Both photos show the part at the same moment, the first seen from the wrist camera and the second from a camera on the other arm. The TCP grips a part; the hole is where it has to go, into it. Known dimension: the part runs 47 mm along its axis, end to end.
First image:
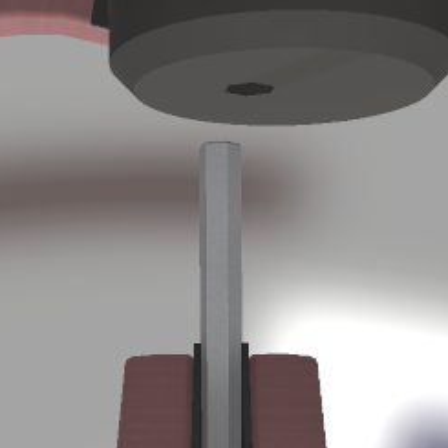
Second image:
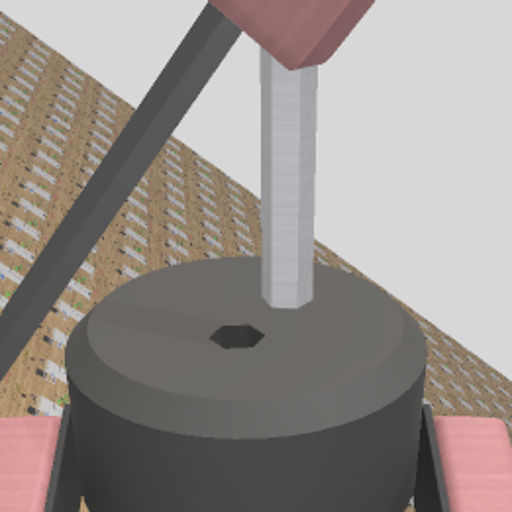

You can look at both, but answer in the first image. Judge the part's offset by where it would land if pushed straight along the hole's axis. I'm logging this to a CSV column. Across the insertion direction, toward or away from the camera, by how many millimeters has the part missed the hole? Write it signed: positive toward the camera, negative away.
-3.7
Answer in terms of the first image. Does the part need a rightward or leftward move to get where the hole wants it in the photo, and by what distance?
Rightward, 2.8 mm
